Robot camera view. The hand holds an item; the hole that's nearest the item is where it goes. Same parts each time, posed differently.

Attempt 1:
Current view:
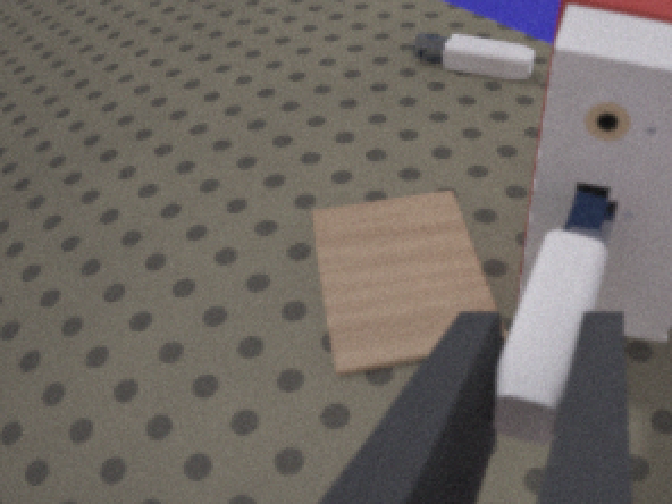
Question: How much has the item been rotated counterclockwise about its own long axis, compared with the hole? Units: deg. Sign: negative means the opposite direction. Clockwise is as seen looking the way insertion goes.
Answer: -0.7
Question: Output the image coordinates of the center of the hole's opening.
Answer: (589, 207)
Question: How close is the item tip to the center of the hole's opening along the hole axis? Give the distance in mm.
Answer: 3.0 mm

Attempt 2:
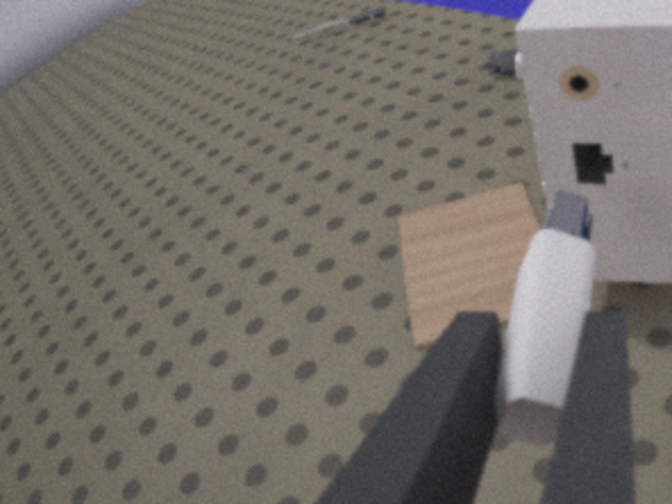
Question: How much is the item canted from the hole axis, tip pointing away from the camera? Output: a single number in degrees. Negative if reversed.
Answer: +2.3
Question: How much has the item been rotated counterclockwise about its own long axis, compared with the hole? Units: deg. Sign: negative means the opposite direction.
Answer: -27.1
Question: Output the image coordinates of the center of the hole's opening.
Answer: (589, 163)
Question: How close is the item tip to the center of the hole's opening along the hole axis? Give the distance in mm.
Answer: 22.6 mm

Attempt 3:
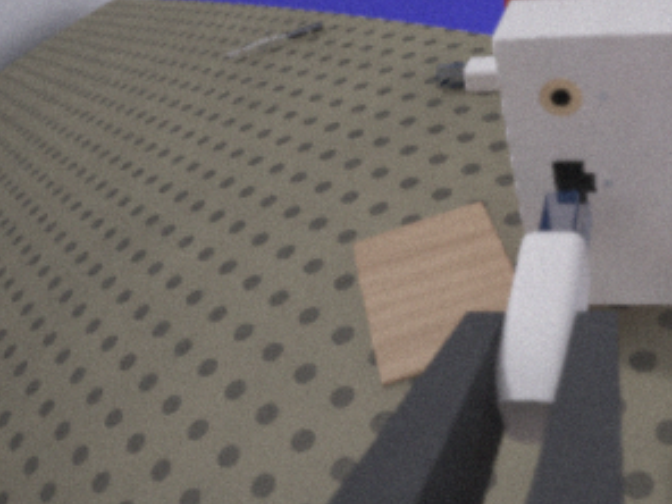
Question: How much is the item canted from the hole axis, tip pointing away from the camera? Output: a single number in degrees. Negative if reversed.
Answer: 0.0
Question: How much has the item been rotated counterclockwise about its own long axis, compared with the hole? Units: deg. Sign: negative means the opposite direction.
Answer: 0.0
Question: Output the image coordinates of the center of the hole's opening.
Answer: (570, 182)
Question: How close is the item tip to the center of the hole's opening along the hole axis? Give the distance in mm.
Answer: 10.6 mm

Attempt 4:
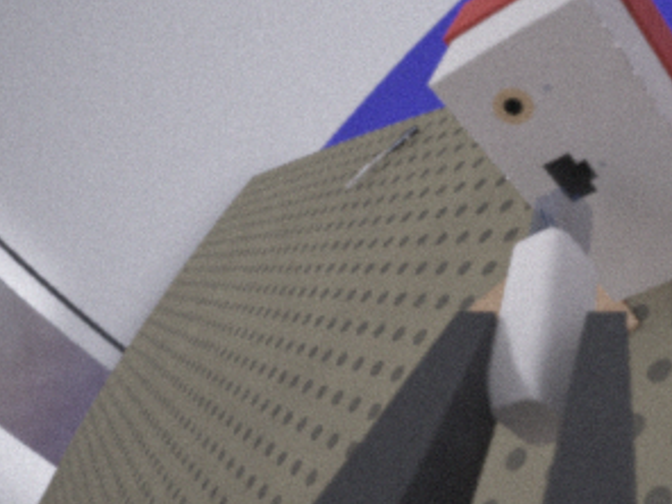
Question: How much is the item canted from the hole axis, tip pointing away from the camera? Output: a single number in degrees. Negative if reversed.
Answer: -0.4
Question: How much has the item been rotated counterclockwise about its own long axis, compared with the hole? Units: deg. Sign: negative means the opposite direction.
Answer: 0.0
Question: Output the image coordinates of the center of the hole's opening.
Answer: (570, 178)
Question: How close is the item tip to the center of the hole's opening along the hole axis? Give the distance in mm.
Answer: 12.0 mm

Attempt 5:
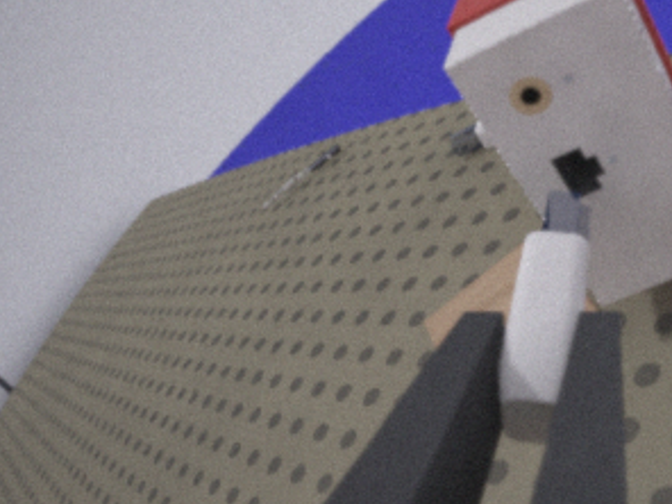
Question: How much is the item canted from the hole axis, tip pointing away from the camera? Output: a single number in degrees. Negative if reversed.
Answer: -2.9
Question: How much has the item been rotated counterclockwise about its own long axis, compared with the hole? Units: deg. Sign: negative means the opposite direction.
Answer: -29.1
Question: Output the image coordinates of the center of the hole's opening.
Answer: (577, 174)
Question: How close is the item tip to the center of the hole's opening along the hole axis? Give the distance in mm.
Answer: 10.8 mm

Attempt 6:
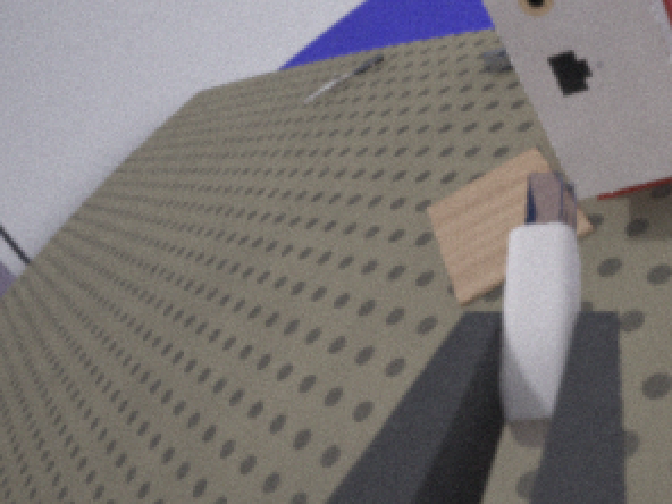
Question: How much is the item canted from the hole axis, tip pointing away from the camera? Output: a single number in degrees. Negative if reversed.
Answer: -9.1
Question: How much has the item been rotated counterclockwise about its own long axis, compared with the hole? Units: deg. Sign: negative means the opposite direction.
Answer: -16.8
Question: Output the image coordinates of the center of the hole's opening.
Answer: (568, 73)
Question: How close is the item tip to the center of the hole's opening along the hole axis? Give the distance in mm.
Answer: 46.2 mm
